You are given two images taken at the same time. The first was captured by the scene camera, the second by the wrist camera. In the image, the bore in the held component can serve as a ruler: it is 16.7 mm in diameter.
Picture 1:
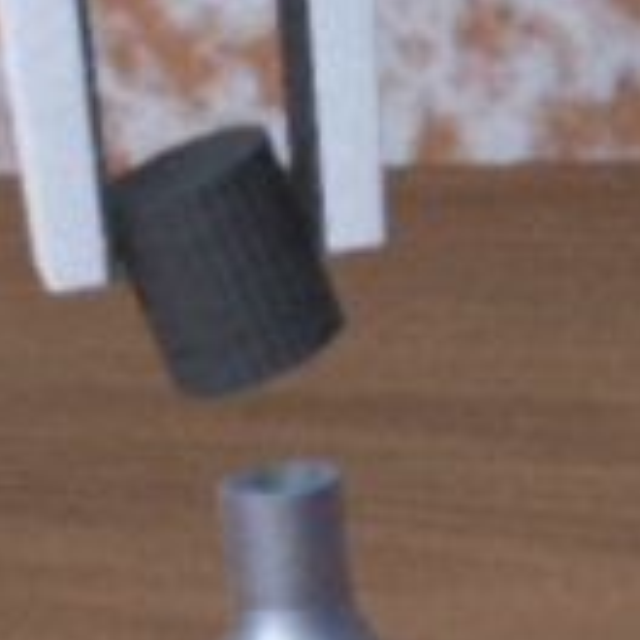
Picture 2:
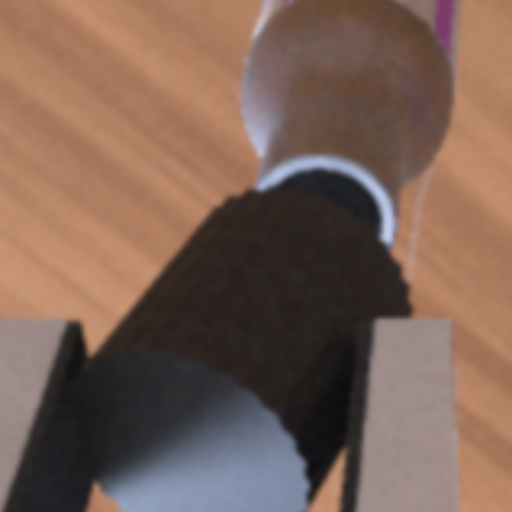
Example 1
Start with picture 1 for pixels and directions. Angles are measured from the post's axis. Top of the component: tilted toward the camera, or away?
Toward
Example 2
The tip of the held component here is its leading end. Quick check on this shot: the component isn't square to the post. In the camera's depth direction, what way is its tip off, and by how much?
Away from the camera, 7°
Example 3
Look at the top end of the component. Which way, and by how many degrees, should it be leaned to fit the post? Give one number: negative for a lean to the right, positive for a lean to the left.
-16°
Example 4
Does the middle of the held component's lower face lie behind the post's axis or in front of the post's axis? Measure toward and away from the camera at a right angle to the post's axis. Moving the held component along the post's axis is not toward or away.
Behind
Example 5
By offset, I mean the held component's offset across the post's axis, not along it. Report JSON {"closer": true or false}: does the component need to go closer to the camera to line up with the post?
{"closer": true}
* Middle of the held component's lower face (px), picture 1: (260, 352)
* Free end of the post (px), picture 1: (277, 477)
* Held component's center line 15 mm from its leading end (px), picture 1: (211, 240)
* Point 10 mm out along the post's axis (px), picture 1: (269, 397)
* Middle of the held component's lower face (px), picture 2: (303, 286)
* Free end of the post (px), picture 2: (322, 221)
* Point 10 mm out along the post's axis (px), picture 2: (312, 273)
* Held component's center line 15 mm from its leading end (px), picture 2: (234, 384)
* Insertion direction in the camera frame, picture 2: [0.01, -0.56, 0.83]
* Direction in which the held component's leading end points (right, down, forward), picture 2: [0.30, -0.60, 0.74]
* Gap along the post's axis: 15 mm
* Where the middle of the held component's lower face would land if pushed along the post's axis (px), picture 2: (319, 207)
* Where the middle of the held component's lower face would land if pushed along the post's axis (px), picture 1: (273, 474)
